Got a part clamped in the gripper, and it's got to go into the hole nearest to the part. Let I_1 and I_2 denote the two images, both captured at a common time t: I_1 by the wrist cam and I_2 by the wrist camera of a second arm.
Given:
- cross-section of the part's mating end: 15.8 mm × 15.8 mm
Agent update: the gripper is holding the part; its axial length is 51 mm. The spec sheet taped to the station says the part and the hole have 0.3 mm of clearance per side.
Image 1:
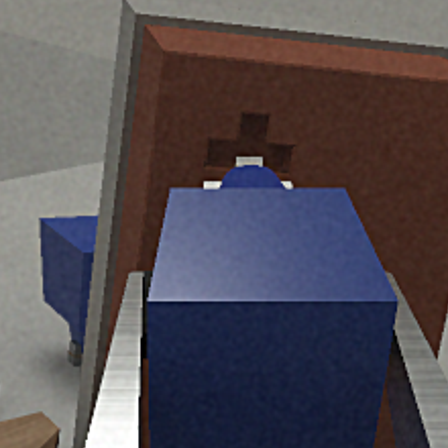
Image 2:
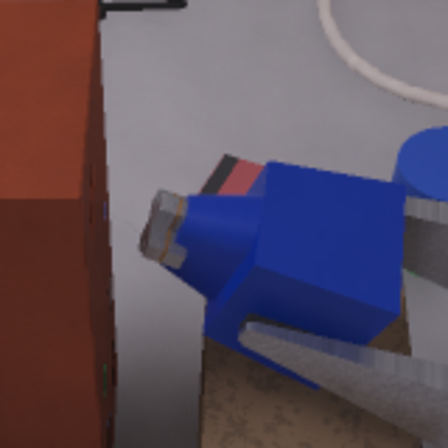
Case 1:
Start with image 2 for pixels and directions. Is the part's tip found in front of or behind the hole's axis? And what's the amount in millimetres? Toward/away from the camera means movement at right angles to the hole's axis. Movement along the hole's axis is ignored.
0.1 mm behind
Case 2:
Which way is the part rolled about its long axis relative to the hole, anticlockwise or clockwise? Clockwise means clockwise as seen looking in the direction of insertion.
Anticlockwise
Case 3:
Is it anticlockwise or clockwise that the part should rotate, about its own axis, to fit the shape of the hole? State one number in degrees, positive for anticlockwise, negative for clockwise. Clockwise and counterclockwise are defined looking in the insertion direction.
-9
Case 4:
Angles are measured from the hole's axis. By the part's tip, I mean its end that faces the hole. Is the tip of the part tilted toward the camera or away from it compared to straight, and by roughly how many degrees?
Toward the camera, 10°
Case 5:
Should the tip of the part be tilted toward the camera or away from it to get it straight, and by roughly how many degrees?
Away from the camera, 10°
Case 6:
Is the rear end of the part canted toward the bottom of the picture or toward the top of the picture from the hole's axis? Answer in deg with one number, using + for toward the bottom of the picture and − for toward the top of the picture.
18
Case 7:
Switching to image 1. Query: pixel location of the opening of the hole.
(250, 157)
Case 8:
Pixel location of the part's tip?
(246, 190)
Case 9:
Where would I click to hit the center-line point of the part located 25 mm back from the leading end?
(255, 279)
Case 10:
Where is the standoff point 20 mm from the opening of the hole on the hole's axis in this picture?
(272, 186)
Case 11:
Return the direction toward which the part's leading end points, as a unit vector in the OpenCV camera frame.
[0.00, -0.63, 0.77]
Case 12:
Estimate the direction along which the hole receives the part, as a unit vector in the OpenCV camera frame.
[-0.13, -0.34, 0.93]
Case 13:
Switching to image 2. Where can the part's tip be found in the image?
(150, 222)
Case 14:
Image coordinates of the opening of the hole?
(92, 202)
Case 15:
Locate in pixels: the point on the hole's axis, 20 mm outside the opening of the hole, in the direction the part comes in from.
(183, 202)
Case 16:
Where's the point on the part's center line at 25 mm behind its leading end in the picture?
(254, 257)
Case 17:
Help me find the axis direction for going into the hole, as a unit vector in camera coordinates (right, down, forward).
[-1.00, -0.01, 0.05]
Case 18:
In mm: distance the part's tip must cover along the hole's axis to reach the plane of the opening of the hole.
12.8 mm
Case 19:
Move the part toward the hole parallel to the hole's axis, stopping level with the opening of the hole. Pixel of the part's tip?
(92, 222)
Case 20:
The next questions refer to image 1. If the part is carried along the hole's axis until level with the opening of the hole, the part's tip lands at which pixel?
(233, 171)
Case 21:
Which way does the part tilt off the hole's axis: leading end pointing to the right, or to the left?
Right
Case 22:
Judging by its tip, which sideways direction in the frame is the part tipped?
Right
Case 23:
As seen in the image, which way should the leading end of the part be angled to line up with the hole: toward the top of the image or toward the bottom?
bottom
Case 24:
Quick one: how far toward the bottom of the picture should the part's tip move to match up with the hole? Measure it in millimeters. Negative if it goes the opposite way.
-2.8
